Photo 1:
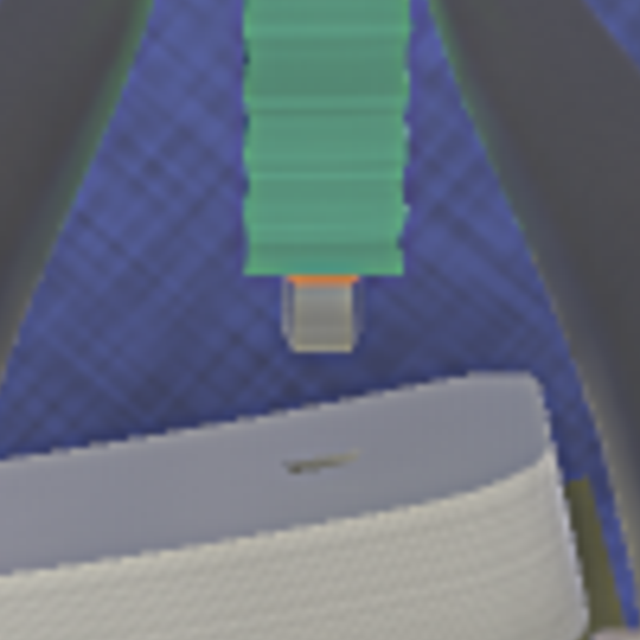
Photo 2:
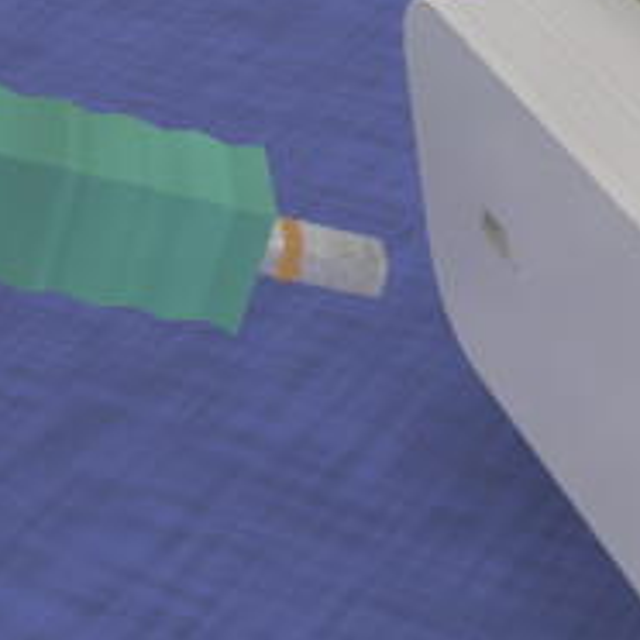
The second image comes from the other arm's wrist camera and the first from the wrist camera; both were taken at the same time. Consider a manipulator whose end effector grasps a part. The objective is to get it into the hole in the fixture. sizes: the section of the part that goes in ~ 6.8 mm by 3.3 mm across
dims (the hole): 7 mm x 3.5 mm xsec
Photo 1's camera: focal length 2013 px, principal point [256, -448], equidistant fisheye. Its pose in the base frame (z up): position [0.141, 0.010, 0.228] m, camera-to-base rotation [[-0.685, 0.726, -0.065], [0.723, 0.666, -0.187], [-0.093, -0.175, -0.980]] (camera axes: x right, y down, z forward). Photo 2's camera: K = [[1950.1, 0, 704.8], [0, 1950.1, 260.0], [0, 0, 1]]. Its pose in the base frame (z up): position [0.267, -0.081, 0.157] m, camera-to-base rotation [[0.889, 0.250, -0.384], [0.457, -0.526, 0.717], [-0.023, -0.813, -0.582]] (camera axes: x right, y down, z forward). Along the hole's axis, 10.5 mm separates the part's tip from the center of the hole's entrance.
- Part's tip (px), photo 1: [321, 342]
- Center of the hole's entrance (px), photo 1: [323, 462]
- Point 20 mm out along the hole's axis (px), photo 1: [273, 243]
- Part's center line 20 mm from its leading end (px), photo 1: [324, 149]
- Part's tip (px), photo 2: [378, 267]
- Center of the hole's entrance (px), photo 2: [496, 236]
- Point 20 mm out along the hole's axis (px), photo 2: [281, 305]
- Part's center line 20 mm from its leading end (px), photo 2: [151, 217]
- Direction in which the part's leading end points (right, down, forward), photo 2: [0.88, 0.21, 0.42]
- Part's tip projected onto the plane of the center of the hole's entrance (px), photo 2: [488, 232]
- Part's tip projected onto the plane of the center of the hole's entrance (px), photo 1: [348, 455]

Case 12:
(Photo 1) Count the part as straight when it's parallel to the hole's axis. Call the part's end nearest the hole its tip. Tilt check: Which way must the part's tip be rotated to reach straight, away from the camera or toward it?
The tip must be rotated 28° toward the camera.

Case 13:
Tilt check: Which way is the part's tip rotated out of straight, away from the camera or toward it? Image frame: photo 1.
The tip is rotated 28° away from the camera.

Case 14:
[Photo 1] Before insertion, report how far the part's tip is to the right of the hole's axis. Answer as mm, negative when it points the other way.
2.2

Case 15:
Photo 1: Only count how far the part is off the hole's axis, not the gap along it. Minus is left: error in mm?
2.2 mm

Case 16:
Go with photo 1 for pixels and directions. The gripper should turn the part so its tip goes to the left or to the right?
So the tip goes to the right.

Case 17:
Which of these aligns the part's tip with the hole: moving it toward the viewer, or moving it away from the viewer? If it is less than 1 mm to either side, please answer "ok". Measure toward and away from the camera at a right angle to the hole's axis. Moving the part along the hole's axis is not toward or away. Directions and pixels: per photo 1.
ok

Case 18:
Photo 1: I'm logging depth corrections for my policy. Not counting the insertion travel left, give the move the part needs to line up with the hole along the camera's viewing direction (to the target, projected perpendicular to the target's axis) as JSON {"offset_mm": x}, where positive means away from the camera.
{"offset_mm": -0.6}

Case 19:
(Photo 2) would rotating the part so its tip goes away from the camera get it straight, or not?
no

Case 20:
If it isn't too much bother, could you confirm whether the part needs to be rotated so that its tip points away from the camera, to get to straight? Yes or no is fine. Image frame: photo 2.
No

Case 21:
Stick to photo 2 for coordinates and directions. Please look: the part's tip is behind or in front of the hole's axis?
Behind

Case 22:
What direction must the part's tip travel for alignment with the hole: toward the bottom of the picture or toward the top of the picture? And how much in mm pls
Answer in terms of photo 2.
0.6 mm down
